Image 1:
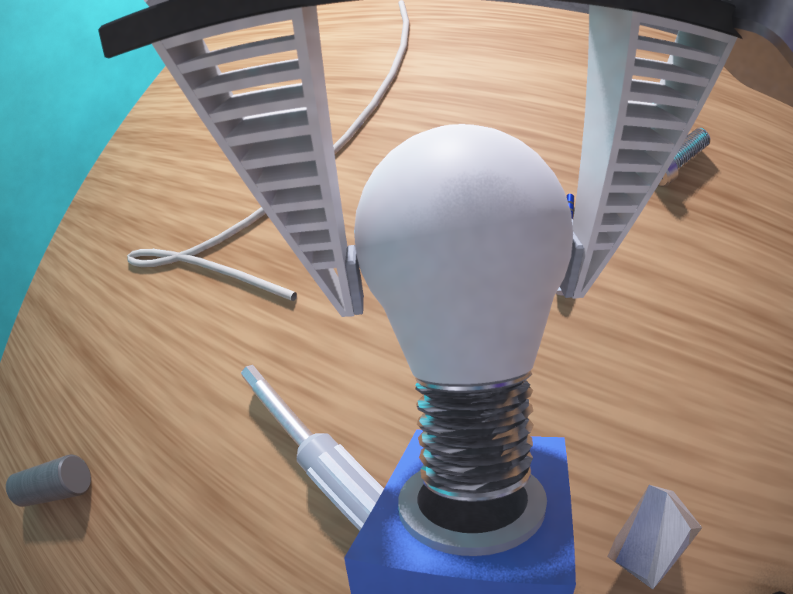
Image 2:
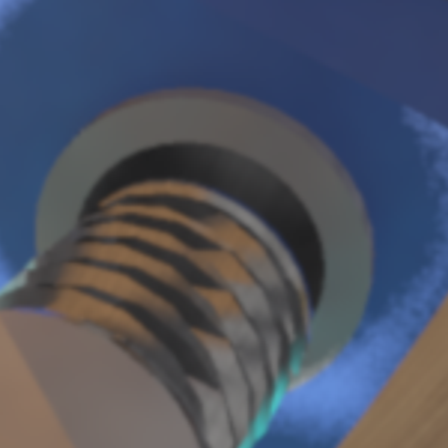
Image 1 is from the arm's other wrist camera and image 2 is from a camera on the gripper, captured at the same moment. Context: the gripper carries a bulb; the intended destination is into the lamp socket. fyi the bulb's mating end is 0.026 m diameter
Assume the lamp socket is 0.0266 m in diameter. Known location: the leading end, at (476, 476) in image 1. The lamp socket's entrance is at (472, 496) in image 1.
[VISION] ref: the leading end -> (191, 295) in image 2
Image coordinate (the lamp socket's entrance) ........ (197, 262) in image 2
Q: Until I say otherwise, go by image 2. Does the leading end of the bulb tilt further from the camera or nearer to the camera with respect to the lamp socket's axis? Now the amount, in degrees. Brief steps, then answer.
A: Leading end at (191, 295)
20 mm back along its center line: (93, 411)
If it were straight, that would be at (127, 417)
The difference has a component of 11.5 px further from the camera
At about 9.07 px/mm, that's 11.5 / 9.07 = 1.3 mm
Its tail end leans asin(1.3 / 20) = 4° that way, so its leading end points nearer to the camera
So: nearer, 4 degrees
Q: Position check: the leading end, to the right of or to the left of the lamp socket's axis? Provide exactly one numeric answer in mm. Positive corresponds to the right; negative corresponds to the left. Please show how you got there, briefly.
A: Leading end at (191, 295), lamp socket at (197, 262)
Gap along the axis ≈ 7.0 mm
Pushed straight in, it lands at (208, 260)
Its miss has a component of 9.6 px to the right
Scale that way ≈ 9.71 px/mm
Offset = 9.6 / 9.71 = 1.0 mm
So: 1.0
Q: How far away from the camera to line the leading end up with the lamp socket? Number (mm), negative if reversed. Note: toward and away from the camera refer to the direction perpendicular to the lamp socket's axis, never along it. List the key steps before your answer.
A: Image 2: leading end at (191, 295), lamp socket at (197, 262)
Image 1: leading end at (476, 476), lamp socket at (472, 496)
Let g be the gap along the axis, d the offset away from image 2's camera, and s the offset to the right in image 2
s ≈ 1.0 mm
In image 2 it looks 3.1 mm out along the axis: 0.54 g + 0.84 d - 0.01 s = 3.1
In image 1 it looks 4.8 mm out along the axis: 0.79 g + 0.05 d - 0.62 s = 4.8
Solving: g = 6.9 mm, d = -0.7 mm
So: 0.7
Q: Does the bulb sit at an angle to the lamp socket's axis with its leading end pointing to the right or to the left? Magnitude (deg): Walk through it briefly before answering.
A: Leading end at (191, 295)
20 mm back along its center line: (93, 411)
If it were straight, that would be at (127, 417)
The difference has a component of 32.8 px to the left
At about 12.03 px/mm, that's 32.8 / 12.03 = 2.7 mm
Its tail end leans asin(2.7 / 20) = 8° that way, so its leading end points to the right
So: right, 8 degrees
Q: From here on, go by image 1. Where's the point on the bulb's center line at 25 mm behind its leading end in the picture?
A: (473, 372)
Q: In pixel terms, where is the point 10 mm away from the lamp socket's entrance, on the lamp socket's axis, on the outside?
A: (474, 463)
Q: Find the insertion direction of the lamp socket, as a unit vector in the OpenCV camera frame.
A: [0.05, 0.98, 0.19]
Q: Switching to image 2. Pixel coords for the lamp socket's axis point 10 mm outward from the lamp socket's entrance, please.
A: (170, 312)
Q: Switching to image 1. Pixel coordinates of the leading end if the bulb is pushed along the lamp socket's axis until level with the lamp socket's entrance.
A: (475, 499)
